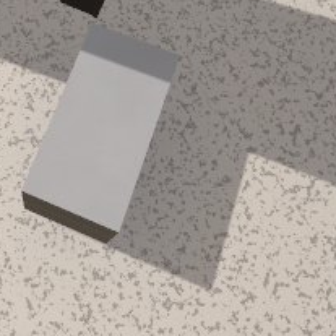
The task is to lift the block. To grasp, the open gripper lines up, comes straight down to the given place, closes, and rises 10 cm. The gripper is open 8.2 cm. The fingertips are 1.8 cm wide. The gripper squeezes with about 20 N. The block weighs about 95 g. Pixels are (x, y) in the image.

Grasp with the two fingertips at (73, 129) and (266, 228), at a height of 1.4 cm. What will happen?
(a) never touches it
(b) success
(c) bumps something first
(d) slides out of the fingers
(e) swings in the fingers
c
